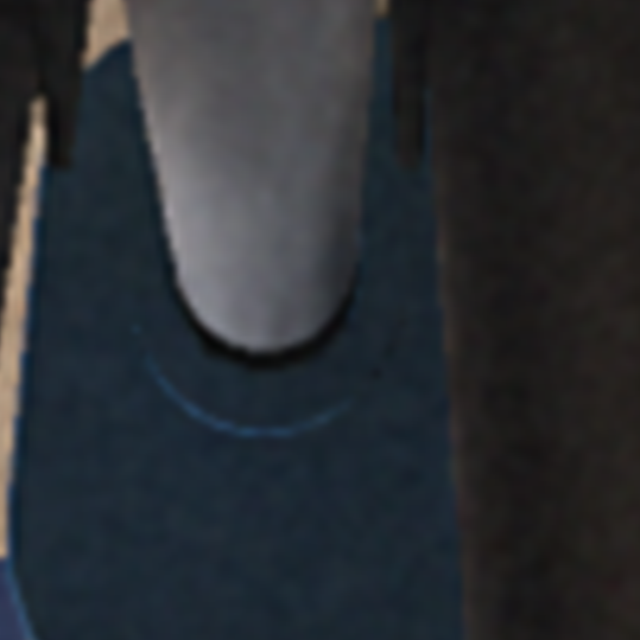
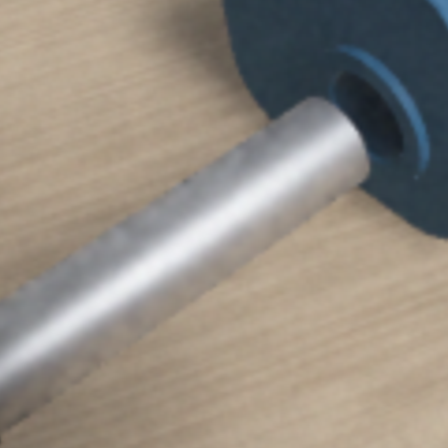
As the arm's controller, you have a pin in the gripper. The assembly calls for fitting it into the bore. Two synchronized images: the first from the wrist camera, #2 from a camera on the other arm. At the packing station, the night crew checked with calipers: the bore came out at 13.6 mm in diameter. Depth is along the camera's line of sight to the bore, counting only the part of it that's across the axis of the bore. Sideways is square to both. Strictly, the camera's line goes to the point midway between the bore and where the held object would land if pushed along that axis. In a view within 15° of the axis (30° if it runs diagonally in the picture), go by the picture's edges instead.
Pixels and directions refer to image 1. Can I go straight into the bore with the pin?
Yes. It's lined up and straight, so guide it straight in.

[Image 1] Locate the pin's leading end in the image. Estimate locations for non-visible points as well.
(266, 243)

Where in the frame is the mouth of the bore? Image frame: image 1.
(267, 263)

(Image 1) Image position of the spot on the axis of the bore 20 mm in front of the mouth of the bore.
(262, 180)

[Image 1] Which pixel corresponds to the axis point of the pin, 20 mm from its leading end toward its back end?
(260, 155)

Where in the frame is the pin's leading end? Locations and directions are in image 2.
(334, 140)

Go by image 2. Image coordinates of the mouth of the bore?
(365, 119)

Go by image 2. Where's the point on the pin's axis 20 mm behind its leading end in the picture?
(216, 221)

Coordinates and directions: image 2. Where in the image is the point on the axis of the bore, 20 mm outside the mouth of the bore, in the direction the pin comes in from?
(251, 198)

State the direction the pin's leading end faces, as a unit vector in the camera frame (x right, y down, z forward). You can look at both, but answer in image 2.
[0.75, -0.48, 0.44]

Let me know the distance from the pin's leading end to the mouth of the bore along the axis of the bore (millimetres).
5.6

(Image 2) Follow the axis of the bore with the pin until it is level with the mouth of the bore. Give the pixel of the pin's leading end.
(365, 118)

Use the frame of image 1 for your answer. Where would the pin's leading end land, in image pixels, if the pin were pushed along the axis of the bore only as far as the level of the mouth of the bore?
(267, 264)
